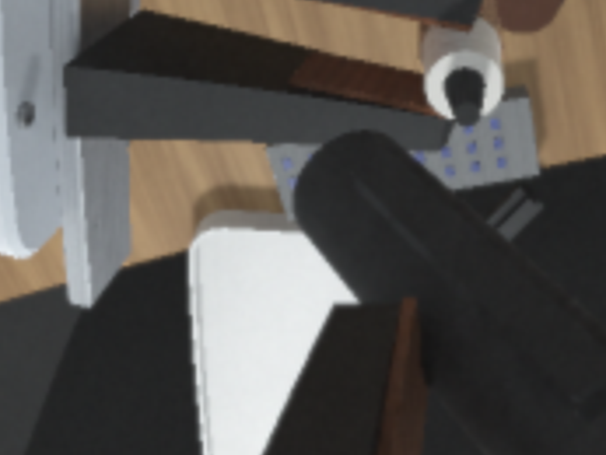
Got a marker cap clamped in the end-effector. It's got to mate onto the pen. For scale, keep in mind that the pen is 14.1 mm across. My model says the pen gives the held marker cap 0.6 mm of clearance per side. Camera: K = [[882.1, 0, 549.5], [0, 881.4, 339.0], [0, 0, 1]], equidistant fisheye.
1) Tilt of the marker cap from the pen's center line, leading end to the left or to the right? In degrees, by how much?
28° left
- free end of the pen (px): [467, 115]
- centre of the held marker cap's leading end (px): [351, 189]
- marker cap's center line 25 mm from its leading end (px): [446, 288]
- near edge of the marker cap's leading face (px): [349, 131]
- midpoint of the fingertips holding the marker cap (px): [542, 348]
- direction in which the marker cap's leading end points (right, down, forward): [-0.58, -0.56, 0.59]
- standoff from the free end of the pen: 22.0 mm
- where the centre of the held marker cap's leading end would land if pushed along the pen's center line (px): [360, 113]
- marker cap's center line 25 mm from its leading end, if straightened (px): [338, 310]
